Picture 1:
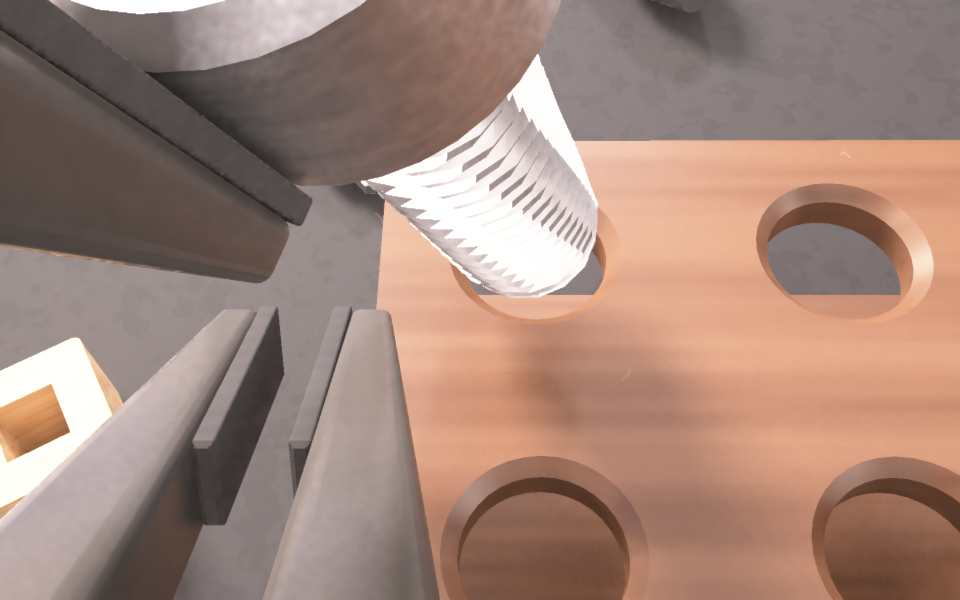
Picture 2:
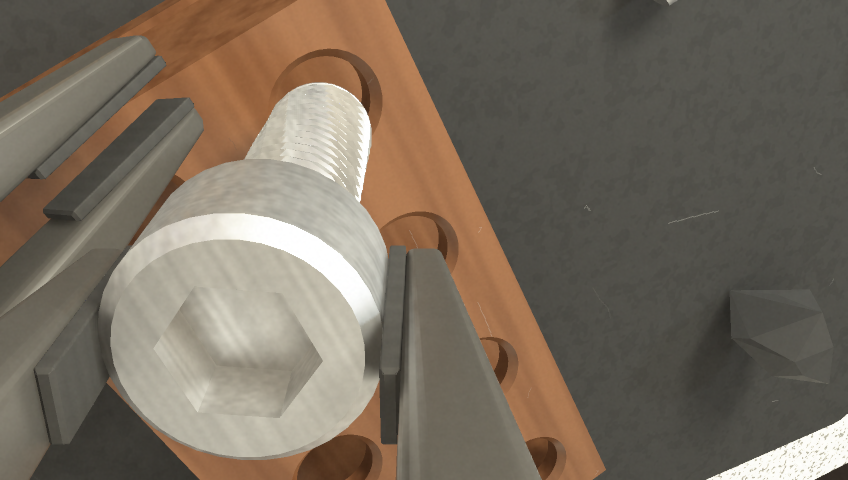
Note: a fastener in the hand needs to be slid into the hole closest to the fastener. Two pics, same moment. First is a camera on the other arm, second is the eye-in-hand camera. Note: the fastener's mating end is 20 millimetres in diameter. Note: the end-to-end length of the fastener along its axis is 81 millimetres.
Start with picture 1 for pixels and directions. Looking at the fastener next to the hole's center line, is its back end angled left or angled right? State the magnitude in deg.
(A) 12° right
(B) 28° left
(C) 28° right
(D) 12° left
D
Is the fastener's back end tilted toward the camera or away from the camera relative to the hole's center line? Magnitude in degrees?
21° toward
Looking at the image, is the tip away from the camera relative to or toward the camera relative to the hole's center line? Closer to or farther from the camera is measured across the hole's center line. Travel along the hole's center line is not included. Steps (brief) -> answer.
Picture 1: tip at [524, 226], hole at [535, 250]
Picture 2: tip at [321, 130], hole at [326, 108]
Let g be the gap along the axis, d the offset away from picture 1's camera, and s the offset to the right in picture 1
s ≈ -1.6 mm
In picture 1 it looks 3.0 mm out along the axis: 0.59 g + 0.81 d + 0.01 s = 3.0
In picture 2 it looks 3.8 mm across the axis (down is positive): -0.94 d + 0.33 s = 3.8
Solving: g = 11.4 mm, d = -4.6 mm
=> Toward
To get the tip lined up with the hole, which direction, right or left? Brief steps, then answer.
Tip at [524, 226], hole at [535, 250]
Gap along the axis ≈ 11.5 mm
Pushed straight in, it lands at [522, 276]
Its miss has a component of 11.3 px left
Scale that way ≈ 7.05 px/mm
Offset = 11.3 / 7.05 = 1.6 mm
=> Right
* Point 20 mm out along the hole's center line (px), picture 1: [541, 157]
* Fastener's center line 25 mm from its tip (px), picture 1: [478, 160]
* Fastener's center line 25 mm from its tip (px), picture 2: [305, 174]
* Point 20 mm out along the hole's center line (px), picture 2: [360, 140]
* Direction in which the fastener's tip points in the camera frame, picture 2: [0.00, -0.41, 0.91]
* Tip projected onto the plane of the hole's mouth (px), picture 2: [304, 112]
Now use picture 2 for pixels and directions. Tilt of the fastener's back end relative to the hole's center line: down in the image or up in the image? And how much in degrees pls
4° up
